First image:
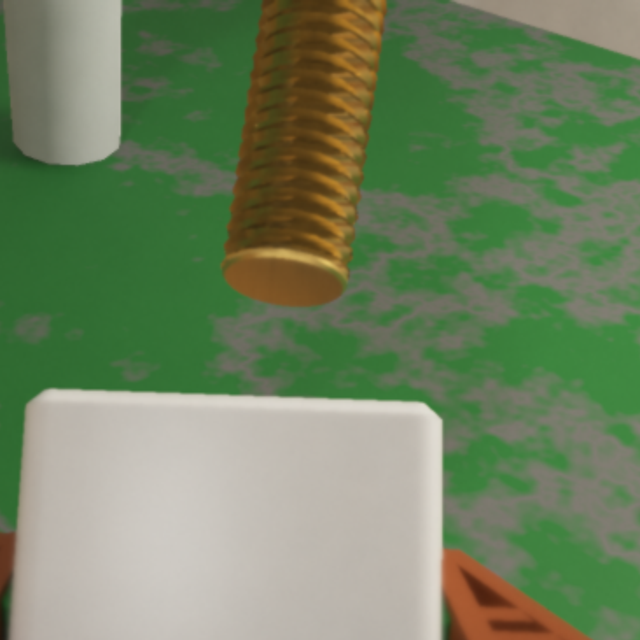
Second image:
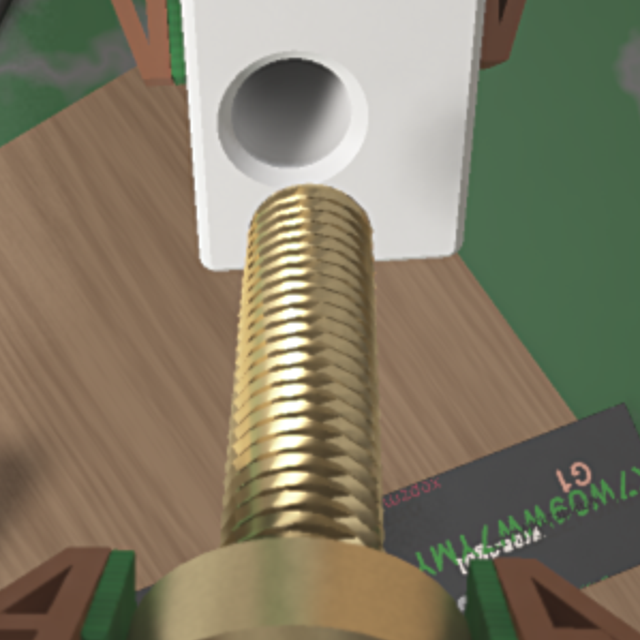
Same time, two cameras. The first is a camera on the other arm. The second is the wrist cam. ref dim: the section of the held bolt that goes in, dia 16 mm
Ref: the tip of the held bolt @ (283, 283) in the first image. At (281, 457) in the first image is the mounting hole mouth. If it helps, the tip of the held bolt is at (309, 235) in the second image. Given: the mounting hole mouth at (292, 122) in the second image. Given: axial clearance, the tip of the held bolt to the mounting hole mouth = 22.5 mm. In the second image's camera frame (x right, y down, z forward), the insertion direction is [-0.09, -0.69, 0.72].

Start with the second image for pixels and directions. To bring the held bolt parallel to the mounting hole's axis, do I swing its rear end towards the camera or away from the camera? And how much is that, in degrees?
Away, 1°

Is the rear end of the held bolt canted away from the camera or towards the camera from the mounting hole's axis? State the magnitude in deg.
Towards, 1°

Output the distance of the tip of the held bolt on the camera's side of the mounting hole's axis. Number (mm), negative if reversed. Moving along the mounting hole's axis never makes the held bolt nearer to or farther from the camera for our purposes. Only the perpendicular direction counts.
-3.1

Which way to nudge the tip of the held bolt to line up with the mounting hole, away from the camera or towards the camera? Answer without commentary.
Towards

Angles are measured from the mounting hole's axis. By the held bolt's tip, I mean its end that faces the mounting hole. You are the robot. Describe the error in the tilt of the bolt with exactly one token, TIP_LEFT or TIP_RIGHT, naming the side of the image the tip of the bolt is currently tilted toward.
TIP_RIGHT

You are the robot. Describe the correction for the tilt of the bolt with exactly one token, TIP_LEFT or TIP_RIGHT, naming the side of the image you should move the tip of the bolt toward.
TIP_LEFT
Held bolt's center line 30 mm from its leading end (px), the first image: (316, 60)
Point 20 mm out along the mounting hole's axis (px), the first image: (286, 292)
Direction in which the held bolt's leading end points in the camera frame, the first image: [-0.15, 0.97, -0.16]
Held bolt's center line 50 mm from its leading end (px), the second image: (302, 524)
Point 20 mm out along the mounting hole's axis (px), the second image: (306, 202)
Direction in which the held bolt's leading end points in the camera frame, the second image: [0.02, -0.69, 0.72]
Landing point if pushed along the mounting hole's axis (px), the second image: (294, 142)
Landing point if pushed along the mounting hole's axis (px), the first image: (278, 463)

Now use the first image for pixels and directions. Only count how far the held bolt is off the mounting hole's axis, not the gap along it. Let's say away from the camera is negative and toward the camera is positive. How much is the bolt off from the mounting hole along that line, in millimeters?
-3.1 mm
